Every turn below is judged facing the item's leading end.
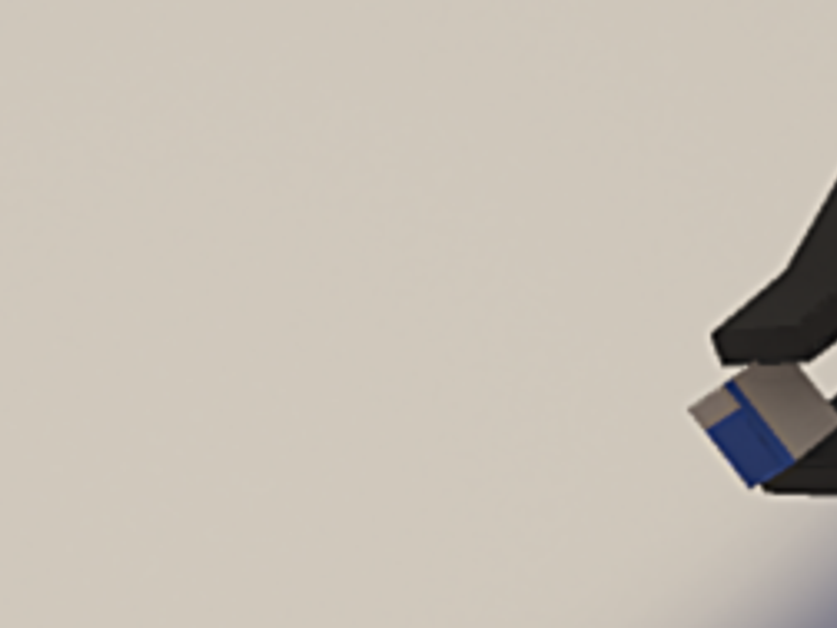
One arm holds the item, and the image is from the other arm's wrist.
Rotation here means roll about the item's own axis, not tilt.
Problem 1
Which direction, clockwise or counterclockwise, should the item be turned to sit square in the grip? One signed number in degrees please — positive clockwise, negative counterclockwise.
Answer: 25
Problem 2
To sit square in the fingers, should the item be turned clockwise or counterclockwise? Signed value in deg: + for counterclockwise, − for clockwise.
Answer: -25
